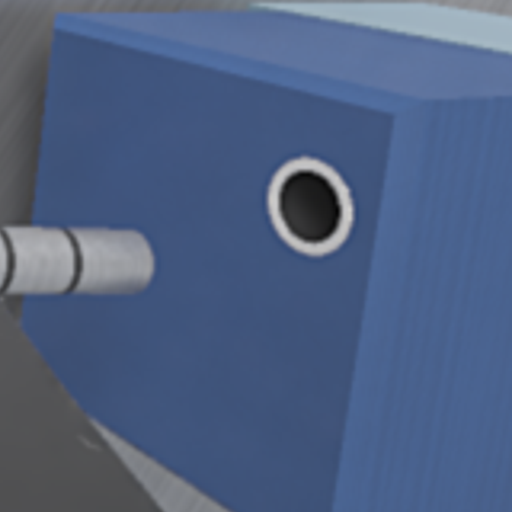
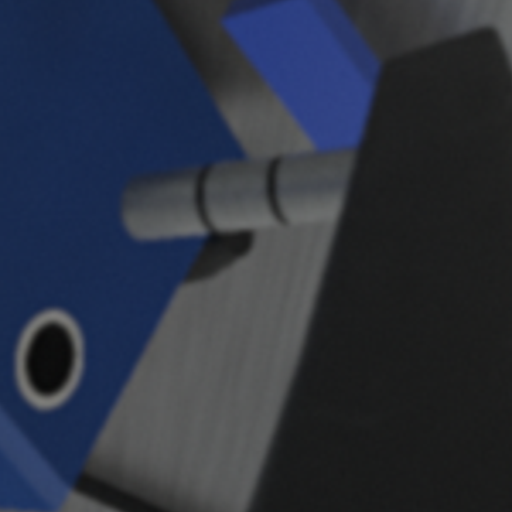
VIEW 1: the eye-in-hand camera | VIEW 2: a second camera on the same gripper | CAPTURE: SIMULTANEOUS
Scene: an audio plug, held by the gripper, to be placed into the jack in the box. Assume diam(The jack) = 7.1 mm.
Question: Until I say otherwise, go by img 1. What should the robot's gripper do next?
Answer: Swing the audio plug's tail end 6° down in the image and 5° closer to the camera, pivoting on its leading end. Move the audio plug 3.6 mm up in the image and 13.6 mm closer to the camera. Then push it straight in.
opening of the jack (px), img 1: [309, 206]
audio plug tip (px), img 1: [139, 261]
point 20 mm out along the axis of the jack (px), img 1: [150, 222]
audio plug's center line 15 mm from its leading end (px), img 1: [11, 260]
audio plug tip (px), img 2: [132, 207]
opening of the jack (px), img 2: [50, 358]
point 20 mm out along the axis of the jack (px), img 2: [214, 359]
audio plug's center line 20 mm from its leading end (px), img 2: [315, 185]
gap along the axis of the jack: 9.3 mm
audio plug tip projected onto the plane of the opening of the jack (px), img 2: [61, 212]
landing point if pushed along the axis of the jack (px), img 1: [206, 254]
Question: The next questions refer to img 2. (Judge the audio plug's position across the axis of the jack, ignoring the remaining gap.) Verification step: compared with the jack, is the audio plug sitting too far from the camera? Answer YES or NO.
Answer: YES
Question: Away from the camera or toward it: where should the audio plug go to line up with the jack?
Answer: Toward it
